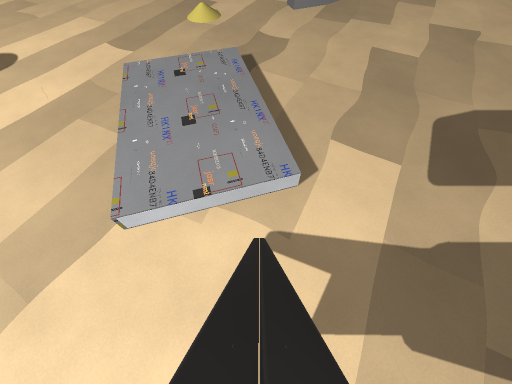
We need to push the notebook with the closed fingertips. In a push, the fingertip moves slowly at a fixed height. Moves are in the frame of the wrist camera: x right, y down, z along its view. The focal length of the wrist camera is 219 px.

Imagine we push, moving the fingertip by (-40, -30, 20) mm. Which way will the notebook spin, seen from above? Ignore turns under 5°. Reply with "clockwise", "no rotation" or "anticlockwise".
clockwise
